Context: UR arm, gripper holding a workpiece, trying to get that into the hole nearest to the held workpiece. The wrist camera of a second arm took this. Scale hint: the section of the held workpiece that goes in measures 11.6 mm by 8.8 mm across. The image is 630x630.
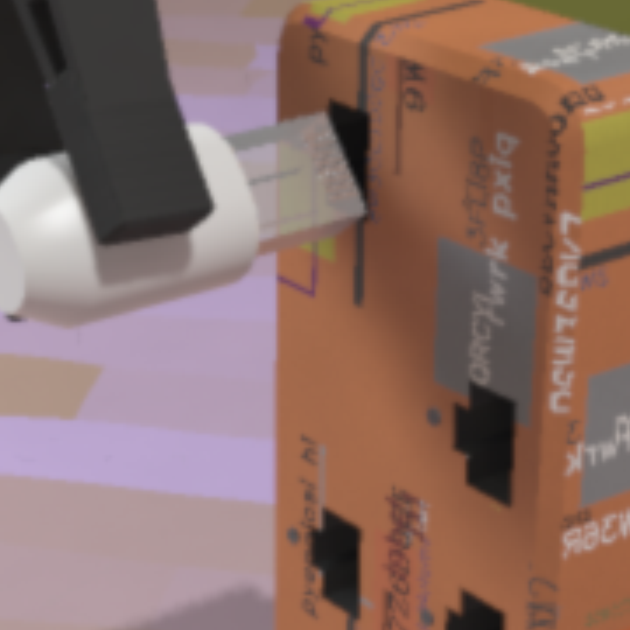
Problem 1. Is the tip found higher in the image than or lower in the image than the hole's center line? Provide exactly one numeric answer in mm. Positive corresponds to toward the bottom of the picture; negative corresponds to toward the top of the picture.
1

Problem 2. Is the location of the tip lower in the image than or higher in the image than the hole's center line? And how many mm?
lower, 1 mm

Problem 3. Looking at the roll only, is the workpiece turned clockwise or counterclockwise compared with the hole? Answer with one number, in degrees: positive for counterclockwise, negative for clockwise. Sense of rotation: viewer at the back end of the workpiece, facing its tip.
39

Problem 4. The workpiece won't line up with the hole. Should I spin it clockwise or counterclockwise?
Spin it 39° clockwise.

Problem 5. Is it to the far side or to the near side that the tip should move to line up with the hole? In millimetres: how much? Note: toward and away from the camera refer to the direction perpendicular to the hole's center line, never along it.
near side, 1 mm
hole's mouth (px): (348, 160)
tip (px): (331, 174)
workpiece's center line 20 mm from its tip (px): (175, 213)
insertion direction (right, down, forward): [0.85, -0.25, 0.46]
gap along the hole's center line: 2 mm
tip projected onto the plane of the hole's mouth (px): (344, 170)
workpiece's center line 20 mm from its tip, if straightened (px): (176, 214)
